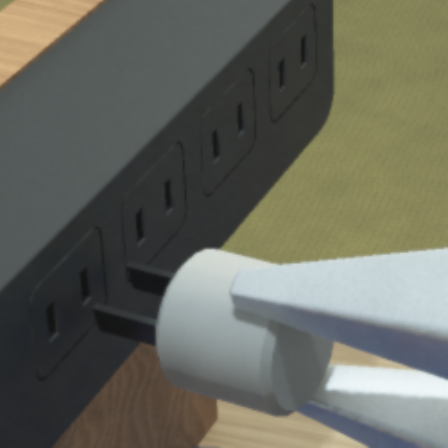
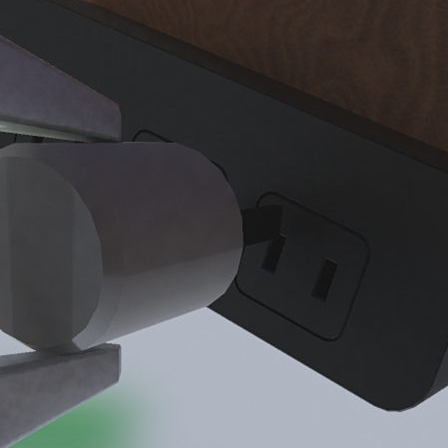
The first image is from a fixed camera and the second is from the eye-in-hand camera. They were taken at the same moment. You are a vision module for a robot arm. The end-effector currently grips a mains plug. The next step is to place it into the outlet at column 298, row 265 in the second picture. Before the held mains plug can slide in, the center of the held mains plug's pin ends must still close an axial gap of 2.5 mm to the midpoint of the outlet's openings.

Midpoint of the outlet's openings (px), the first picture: [69, 302]
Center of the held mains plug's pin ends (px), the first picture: [113, 295]
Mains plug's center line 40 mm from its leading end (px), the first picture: [282, 340]
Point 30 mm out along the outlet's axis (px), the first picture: [205, 338]
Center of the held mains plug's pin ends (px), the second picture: [250, 213]
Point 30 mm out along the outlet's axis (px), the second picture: [174, 282]
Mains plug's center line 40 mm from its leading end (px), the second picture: [63, 247]
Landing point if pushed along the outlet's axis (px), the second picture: [259, 213]
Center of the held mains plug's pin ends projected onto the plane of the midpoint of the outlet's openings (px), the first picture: [102, 292]
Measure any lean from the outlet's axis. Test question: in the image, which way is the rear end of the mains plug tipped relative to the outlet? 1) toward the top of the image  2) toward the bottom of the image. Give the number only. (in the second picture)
2
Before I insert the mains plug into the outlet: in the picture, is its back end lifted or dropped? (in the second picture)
Dropped
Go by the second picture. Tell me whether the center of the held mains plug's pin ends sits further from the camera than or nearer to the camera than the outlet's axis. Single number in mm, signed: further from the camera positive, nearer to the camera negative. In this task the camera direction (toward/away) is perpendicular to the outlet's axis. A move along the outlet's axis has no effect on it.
8.4
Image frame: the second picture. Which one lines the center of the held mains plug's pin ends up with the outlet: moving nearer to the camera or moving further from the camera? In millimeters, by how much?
Nearer, 8.4 mm
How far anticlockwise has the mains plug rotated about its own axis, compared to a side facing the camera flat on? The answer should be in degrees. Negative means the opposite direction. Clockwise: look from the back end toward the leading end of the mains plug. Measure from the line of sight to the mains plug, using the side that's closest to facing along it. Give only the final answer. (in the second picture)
-20
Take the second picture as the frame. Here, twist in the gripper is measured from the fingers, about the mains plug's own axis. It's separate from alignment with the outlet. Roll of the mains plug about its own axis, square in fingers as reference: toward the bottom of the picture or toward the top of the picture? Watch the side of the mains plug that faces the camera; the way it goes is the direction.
Down
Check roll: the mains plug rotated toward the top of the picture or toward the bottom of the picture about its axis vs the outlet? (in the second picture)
Up
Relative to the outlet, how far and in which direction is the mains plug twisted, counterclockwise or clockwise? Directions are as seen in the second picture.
It's twisted 10° counterclockwise.
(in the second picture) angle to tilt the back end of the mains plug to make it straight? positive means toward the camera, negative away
-3°
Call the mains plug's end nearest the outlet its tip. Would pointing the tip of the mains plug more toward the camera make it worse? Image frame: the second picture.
No
